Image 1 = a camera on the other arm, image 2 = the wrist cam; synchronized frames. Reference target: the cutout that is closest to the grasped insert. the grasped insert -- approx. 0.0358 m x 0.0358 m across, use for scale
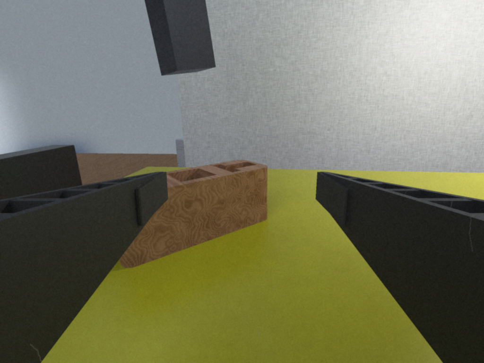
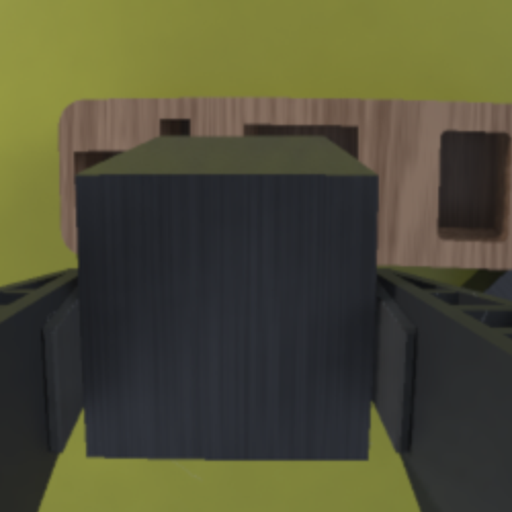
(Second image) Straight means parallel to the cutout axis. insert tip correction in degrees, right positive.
7.5

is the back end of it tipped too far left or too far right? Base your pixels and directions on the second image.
right

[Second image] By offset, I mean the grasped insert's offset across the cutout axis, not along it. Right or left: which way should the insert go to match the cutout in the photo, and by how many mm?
Right, 5.1 mm

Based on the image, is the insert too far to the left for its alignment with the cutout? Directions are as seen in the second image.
Yes

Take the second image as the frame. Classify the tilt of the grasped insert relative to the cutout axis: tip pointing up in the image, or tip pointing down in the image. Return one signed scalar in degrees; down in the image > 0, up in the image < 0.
-0.6

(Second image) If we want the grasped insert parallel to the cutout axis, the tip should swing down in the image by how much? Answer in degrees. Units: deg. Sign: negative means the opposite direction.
0.6

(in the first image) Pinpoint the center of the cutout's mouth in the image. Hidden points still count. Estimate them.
[191, 174]

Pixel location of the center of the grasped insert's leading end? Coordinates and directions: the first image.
[188, 71]

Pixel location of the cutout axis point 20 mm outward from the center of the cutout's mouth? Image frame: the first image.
[189, 153]

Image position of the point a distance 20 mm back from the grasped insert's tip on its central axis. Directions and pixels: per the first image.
[183, 46]

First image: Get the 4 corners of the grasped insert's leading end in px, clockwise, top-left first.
[161, 75], [177, 70], [215, 67], [196, 72]

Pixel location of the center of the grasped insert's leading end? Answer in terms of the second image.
[241, 217]

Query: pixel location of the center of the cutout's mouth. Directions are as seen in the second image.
[300, 181]

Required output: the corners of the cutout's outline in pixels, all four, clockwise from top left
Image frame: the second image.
[244, 124], [358, 125], [356, 239], [243, 236]

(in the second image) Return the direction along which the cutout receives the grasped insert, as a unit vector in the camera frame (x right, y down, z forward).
[0.16, -0.21, 0.96]

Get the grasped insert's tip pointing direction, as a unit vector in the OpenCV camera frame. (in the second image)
[0.03, -0.23, 0.97]

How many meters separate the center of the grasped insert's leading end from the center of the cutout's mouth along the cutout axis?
0.0925 m

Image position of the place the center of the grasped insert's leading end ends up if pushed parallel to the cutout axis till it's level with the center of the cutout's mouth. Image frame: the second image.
[284, 181]

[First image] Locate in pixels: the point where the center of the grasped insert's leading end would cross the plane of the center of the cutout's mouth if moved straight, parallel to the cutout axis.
[195, 173]

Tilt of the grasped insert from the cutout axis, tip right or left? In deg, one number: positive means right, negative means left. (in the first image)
7.0
